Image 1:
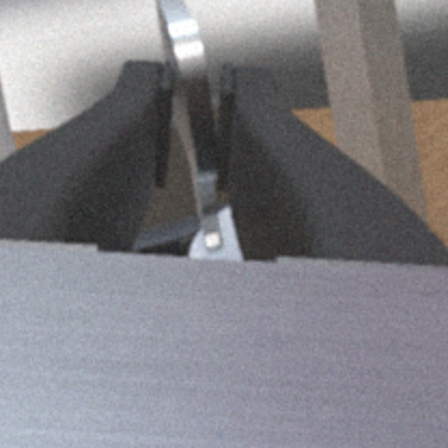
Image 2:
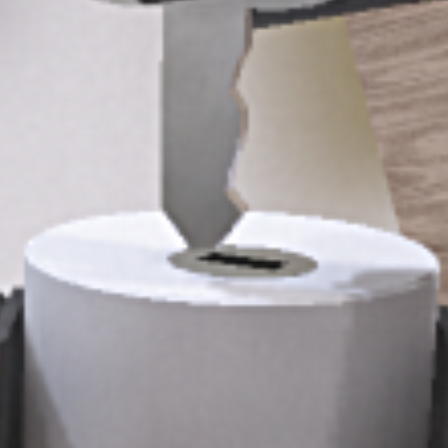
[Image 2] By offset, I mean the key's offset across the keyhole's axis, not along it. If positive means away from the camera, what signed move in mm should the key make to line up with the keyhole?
+8.1 mm
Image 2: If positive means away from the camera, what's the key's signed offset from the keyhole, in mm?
-8.1 mm
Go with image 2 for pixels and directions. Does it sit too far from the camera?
No.
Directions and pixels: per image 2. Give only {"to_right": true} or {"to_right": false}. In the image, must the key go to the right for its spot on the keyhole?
{"to_right": true}
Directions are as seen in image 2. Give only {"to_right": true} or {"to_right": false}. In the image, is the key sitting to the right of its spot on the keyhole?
{"to_right": false}
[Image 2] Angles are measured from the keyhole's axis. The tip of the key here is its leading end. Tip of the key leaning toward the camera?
Yes
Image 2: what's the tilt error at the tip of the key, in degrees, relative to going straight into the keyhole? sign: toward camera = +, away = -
+2°
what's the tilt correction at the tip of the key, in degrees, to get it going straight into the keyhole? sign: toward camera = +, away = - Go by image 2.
-2°
